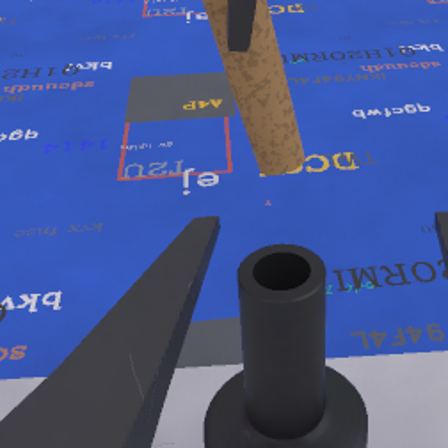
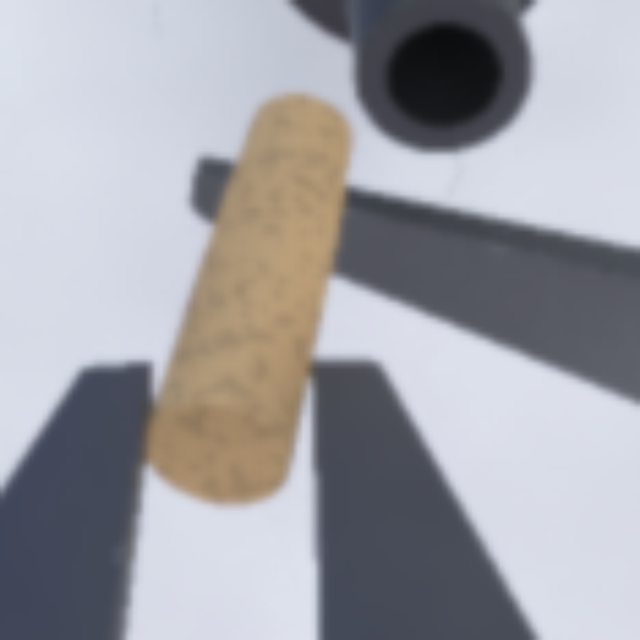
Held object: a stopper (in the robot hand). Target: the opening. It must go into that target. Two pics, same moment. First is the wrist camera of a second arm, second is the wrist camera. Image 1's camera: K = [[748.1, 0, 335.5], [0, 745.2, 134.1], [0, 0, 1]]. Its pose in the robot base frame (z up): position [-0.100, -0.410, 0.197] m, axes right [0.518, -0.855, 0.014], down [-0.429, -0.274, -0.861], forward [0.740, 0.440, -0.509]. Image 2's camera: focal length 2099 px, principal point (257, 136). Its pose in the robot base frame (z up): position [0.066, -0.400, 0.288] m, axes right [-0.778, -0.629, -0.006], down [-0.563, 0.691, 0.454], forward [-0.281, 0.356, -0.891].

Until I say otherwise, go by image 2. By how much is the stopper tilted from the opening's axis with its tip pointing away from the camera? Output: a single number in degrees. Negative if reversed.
-11.9

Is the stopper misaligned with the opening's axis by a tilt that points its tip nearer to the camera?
Yes

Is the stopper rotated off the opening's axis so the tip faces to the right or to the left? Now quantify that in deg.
Right, 11.7°

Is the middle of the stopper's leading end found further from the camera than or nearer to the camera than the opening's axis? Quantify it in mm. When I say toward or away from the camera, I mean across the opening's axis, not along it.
Nearer, 3 mm

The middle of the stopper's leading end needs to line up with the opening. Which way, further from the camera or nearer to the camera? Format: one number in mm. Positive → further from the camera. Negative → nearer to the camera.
3
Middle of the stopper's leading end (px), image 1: (282, 164)
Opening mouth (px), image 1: (281, 270)
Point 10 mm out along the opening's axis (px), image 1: (280, 232)
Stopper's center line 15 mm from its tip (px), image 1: (263, 99)
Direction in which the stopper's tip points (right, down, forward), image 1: [0.23, 0.90, 0.36]
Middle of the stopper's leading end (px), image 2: (301, 134)
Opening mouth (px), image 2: (443, 75)
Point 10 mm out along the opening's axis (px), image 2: (451, 119)
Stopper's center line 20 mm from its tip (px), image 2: (263, 280)
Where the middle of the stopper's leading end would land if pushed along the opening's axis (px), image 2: (299, 60)
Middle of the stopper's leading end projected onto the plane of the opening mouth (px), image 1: (284, 226)

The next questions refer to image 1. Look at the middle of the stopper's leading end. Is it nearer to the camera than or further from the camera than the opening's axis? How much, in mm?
Further, 15 mm

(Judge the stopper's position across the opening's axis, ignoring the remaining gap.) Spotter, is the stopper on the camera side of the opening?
No

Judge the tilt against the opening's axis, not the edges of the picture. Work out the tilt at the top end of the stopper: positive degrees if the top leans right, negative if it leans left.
-13.5°

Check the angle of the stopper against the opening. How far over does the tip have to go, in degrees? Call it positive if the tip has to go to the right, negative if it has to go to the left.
-13.5°
